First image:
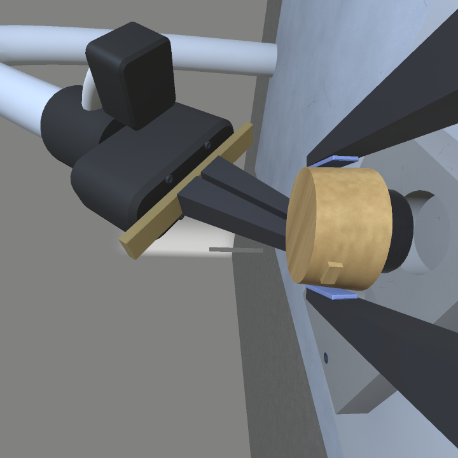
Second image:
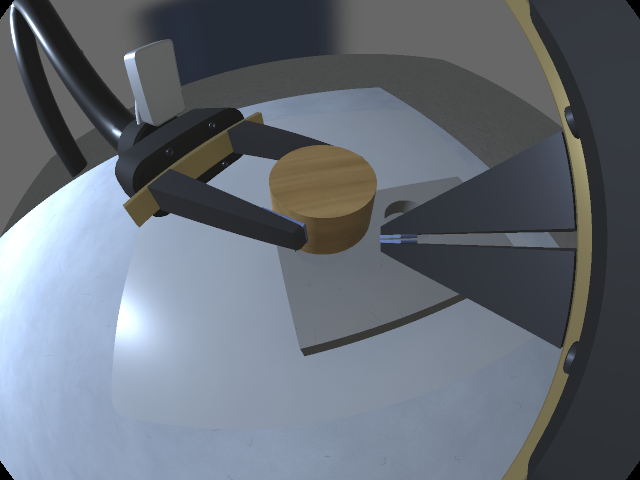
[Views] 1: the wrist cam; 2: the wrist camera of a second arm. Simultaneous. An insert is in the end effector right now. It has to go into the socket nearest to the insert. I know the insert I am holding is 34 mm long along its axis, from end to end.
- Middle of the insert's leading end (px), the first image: [388, 231]
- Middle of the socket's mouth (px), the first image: [415, 232]
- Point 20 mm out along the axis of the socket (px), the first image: [365, 230]
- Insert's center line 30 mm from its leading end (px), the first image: [308, 226]
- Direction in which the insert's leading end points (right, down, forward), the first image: [1.00, 0.07, 0.02]
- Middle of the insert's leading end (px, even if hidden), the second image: [321, 226]
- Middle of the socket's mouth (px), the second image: [322, 240]
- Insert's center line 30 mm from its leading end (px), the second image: [322, 182]
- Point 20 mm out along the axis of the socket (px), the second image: [321, 214]
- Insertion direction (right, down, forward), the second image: [0.04, 0.60, 0.80]
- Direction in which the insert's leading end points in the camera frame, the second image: [-0.01, 0.54, 0.84]
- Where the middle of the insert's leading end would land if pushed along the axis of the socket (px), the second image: [322, 240]
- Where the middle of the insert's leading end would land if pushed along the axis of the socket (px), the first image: [415, 232]
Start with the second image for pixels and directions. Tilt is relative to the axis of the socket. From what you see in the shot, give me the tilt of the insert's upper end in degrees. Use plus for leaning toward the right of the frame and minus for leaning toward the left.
2.8°
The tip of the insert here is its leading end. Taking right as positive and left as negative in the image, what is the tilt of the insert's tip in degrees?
-2.8°
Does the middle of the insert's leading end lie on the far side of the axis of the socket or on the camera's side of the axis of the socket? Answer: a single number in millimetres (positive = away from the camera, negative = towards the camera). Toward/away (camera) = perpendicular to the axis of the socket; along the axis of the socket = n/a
0
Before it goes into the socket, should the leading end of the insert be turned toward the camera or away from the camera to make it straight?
toward
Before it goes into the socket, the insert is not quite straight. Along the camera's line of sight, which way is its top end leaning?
Toward the camera
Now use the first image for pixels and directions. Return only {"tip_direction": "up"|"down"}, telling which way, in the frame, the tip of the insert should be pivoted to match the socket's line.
{"tip_direction": "up"}
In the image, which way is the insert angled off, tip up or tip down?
Tip down
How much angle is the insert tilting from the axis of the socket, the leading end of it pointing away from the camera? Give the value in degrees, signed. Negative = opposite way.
-4.7
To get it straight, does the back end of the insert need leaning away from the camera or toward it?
Toward the camera
